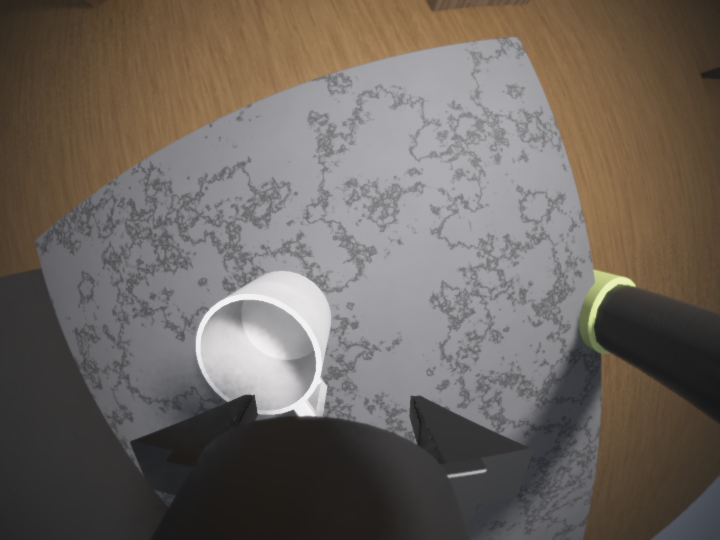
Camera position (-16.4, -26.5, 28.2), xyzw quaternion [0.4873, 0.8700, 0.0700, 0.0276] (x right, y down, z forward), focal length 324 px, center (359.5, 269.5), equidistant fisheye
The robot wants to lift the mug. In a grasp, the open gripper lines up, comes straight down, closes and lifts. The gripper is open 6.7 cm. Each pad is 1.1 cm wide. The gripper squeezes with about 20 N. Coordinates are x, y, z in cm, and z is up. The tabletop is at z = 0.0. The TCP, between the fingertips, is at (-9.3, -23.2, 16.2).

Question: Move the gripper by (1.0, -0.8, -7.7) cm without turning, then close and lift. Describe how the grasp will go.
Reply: It's held firmly, and lifts cleanly.

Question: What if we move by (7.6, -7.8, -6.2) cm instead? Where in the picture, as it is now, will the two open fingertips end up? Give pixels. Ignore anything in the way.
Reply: (148, 372) and (229, 381)

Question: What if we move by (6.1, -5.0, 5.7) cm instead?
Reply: (76, 492) and (208, 538)

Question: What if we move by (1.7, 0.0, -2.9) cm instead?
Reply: (257, 398) and (382, 401)

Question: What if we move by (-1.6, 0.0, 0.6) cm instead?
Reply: (268, 384) and (434, 383)

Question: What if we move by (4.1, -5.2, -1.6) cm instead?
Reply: (155, 388) and (268, 400)

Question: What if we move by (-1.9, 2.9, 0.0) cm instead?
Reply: (335, 405) and (485, 397)

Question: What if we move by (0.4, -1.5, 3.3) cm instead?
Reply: (194, 436) and (382, 448)

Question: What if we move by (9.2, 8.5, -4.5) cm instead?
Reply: (329, 507) and (420, 503)
